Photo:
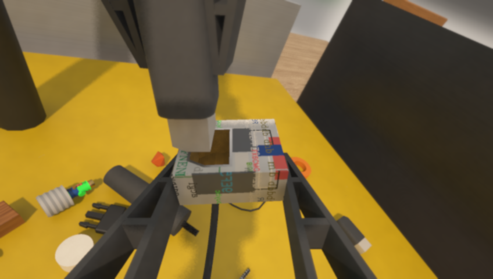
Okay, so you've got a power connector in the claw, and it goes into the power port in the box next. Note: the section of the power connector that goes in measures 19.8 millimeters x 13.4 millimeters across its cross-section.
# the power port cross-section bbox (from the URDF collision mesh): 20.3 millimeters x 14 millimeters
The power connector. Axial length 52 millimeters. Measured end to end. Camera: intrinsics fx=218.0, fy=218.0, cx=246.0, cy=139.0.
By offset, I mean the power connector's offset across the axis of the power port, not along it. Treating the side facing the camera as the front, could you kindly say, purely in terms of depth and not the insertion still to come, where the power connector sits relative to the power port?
Behind it

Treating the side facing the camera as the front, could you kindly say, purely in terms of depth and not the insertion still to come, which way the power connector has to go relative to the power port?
Toward the front

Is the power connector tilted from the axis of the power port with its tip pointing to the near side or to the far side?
Near side

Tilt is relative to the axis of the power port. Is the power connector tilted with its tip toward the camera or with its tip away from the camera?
It's tilted 6° with its tip toward the camera.

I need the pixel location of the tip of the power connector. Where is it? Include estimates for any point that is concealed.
(195, 137)

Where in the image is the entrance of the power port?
(210, 145)

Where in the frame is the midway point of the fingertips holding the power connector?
(187, 64)

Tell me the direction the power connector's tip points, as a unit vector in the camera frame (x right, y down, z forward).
[-0.02, 0.85, 0.53]

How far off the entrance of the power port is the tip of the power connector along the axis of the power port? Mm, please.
3 mm

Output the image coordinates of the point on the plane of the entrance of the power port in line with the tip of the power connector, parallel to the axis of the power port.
(196, 142)
